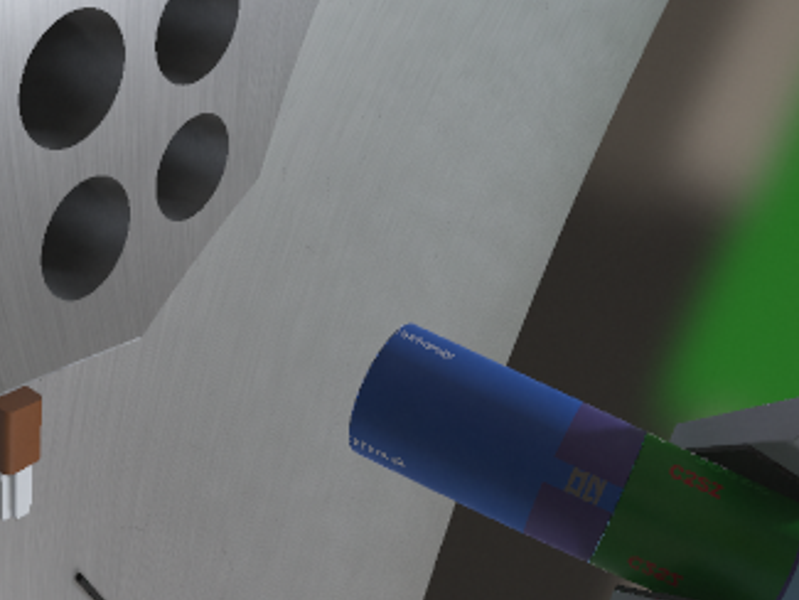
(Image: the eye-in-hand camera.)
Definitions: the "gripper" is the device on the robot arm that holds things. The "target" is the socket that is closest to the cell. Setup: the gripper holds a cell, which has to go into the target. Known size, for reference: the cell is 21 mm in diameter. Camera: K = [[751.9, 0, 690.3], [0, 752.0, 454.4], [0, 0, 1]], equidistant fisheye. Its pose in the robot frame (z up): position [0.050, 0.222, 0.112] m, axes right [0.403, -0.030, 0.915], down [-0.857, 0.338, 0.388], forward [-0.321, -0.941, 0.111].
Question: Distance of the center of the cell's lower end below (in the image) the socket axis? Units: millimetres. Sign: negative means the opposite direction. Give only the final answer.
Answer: +2.2

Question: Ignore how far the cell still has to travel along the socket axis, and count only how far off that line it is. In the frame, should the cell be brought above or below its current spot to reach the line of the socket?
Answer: Above

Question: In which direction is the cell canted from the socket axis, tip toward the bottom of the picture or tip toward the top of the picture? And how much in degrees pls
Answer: 2 degrees up

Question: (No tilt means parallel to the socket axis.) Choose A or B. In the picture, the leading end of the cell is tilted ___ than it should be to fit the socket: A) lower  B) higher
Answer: B

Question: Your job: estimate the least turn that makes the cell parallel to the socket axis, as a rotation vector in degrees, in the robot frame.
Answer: [1, 2, 0]

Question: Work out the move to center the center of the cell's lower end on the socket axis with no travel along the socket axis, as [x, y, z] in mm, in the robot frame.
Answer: [3.5, 2.8, 0.0]

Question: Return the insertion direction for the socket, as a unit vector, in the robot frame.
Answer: [0.00, 0.00, -1.00]

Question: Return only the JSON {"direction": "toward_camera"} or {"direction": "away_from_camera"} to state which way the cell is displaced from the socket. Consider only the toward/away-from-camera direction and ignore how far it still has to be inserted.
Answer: {"direction": "away_from_camera"}

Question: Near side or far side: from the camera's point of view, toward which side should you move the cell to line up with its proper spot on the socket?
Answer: Near side

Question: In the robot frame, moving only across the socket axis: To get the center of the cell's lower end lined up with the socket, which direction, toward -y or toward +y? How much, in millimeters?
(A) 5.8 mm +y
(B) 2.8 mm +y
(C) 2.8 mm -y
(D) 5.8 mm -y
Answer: B

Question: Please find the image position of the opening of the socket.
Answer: [87, 238]

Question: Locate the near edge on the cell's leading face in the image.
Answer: [361, 378]

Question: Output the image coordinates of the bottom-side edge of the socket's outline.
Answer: [61, 299]

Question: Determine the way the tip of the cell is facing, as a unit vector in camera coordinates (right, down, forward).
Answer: [-0.90, -0.42, -0.10]

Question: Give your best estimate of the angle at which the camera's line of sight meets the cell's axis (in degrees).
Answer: 72

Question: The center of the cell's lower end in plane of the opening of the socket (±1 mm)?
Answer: No

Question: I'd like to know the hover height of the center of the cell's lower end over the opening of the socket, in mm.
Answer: 62.7

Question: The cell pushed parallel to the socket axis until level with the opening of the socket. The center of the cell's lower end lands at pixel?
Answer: [94, 256]
